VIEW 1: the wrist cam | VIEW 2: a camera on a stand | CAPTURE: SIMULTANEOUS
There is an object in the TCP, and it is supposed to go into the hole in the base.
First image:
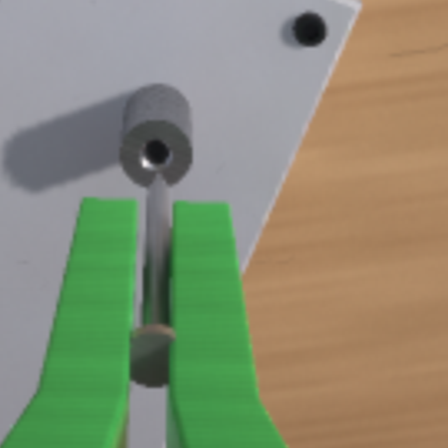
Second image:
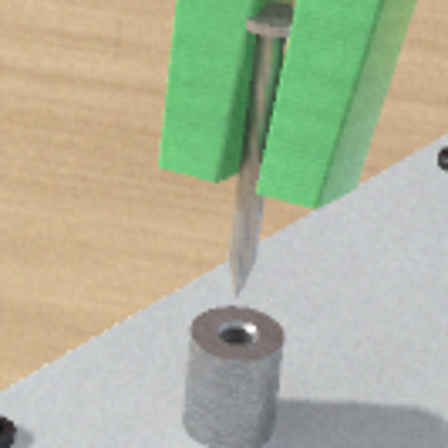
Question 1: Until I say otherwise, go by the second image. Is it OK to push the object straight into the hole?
No. Swing the object's back end 6° to the near side, pivoting on its tip. Then push it straight in.
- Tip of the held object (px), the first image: [159, 173]
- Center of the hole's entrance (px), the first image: [156, 154]
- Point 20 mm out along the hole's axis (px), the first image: [152, 245]
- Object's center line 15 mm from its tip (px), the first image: [157, 256]
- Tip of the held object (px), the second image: [237, 295]
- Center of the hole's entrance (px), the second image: [237, 333]
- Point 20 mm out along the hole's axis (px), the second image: [255, 156]
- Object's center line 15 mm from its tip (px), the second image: [255, 155]
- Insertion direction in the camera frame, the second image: [0.00, 0.85, 0.53]
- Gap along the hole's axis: 4.1 mm
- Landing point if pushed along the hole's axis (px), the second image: [233, 330]
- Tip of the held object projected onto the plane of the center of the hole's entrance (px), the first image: [159, 156]
